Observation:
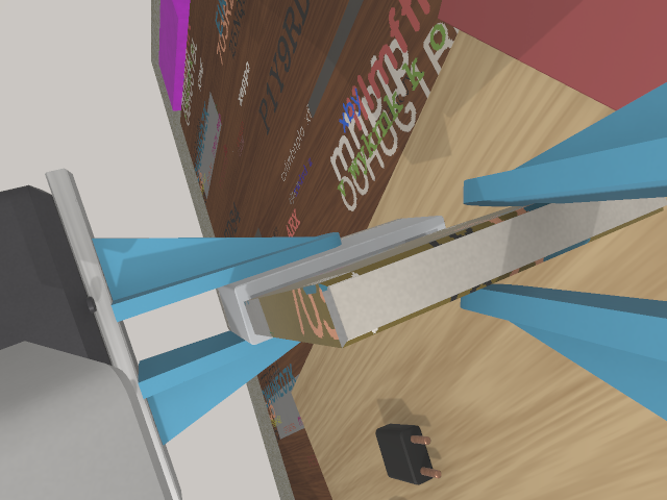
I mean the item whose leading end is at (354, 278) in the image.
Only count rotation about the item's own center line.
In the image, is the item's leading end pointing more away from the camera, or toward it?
Away
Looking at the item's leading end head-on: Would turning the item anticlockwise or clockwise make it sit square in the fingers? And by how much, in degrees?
Anticlockwise, 19 degrees
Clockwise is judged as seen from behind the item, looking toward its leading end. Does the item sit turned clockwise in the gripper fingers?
No
